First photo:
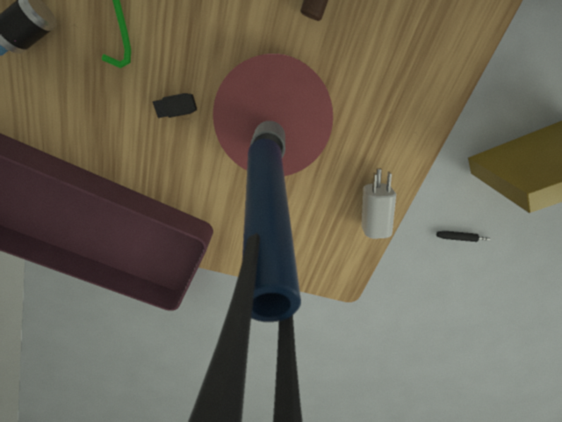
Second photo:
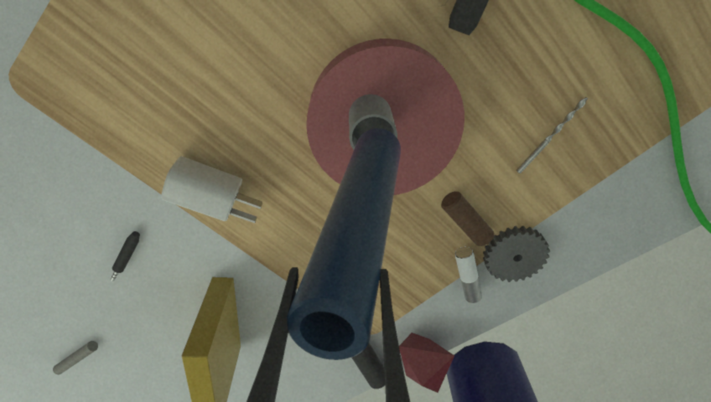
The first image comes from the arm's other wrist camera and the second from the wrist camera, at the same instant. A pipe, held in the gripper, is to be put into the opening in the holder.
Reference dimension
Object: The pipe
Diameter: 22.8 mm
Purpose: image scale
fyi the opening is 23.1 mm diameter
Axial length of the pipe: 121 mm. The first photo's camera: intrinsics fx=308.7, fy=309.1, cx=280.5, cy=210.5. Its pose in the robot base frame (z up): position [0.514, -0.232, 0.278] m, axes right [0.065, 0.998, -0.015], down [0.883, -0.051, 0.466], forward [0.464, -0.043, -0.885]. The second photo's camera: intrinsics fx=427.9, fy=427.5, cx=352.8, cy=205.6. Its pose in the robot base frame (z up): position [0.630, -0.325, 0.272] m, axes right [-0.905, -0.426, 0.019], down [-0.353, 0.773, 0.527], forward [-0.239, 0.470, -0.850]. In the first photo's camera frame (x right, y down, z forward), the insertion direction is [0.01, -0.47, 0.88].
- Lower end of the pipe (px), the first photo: (264, 154)
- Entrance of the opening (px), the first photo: (267, 148)
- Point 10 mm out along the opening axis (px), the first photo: (266, 152)
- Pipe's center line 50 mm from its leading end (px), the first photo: (266, 195)
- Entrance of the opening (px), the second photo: (373, 137)
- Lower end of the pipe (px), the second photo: (378, 149)
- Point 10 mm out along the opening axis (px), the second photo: (374, 144)
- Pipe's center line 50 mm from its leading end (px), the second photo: (364, 198)
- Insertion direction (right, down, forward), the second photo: [-0.02, -0.53, 0.85]
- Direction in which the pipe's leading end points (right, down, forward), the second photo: [0.16, -0.51, 0.85]
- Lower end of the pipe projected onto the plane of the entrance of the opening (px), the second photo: (376, 136)
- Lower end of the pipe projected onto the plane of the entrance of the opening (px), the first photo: (266, 147)
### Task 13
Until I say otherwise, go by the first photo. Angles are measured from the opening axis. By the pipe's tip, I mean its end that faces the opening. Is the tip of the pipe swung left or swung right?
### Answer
It's swung left.
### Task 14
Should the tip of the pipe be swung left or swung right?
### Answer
It should be swung right.
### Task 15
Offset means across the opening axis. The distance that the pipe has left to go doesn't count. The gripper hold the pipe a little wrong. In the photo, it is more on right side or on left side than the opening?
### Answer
Left side
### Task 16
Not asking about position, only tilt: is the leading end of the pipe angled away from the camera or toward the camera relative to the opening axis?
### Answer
Toward
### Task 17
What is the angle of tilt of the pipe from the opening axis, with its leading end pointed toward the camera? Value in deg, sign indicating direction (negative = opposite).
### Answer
8.3
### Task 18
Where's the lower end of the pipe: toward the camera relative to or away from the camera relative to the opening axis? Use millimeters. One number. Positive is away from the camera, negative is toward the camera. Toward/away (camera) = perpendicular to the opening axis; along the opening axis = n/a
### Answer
-0.8
